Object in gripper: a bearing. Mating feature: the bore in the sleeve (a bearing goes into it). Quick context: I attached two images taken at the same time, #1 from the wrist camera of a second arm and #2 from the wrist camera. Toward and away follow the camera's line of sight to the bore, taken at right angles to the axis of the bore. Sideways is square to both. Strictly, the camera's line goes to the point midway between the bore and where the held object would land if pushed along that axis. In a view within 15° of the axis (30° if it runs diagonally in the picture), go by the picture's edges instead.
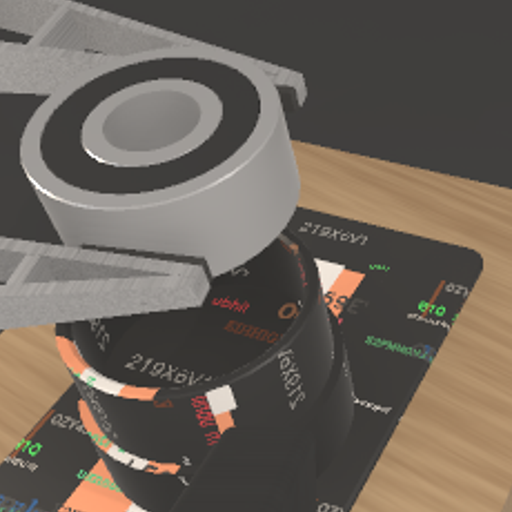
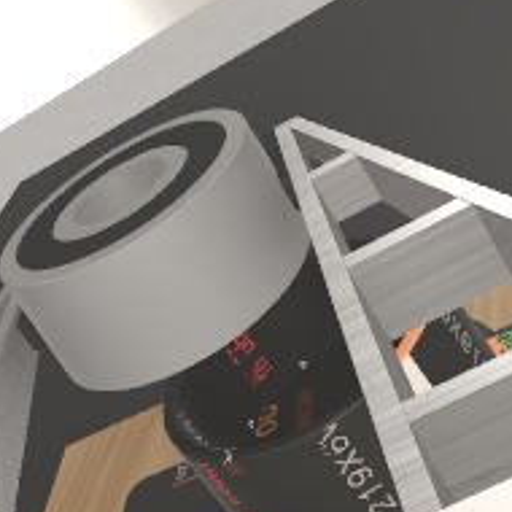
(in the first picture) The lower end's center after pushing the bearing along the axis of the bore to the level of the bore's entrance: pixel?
x=203, y=262

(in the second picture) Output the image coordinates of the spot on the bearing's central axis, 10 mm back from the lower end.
x=148, y=236

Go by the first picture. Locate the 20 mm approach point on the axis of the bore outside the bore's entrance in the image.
x=160, y=213

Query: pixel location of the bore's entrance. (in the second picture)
x=289, y=335

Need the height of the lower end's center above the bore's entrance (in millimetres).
16

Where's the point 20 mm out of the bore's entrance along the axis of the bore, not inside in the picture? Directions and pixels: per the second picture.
x=215, y=235

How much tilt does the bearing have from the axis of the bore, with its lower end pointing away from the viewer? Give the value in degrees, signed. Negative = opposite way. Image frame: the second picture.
+1

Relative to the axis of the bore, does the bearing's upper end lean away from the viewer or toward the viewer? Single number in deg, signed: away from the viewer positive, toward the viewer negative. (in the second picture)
-1

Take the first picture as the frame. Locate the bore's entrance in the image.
x=189, y=295

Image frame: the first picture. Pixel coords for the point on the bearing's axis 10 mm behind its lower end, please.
x=166, y=158

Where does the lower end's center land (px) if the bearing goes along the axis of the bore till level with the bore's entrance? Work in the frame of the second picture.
x=242, y=366

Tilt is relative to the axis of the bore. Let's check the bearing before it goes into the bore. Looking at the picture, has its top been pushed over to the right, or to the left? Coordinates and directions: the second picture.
Right

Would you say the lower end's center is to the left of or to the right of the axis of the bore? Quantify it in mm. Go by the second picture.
8 mm left

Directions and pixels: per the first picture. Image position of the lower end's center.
x=183, y=200

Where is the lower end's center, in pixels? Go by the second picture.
x=183, y=289

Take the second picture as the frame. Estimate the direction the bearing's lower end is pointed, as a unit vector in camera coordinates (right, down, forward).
[0.53, 0.82, 0.23]
